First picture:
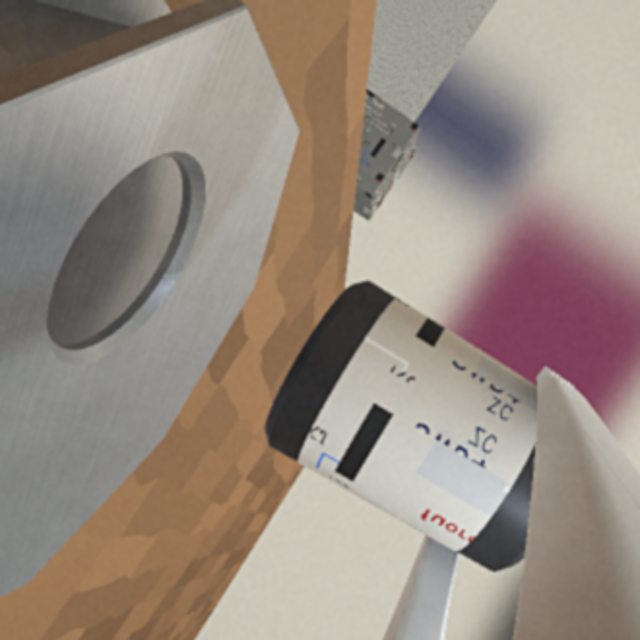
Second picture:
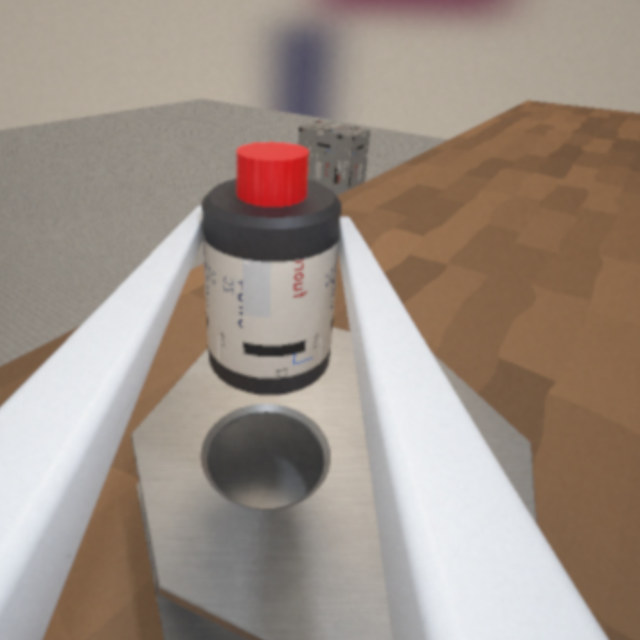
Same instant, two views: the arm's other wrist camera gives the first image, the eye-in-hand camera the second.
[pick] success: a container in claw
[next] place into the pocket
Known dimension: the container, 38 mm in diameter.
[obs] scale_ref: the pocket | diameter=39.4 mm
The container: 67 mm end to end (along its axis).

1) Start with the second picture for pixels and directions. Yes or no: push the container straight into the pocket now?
No. Shift the container 4.8 mm closer to the camera. Then slide it straight in.
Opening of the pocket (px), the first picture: [134, 262]
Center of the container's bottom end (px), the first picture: [312, 358]
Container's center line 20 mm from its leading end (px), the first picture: [400, 411]
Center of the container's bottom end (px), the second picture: [269, 357]
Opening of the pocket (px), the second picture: [266, 450]
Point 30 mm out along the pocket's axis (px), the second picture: [268, 379]
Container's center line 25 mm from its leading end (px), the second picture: [270, 288]
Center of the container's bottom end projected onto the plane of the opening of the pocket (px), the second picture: [267, 439]
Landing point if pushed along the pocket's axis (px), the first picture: [149, 259]
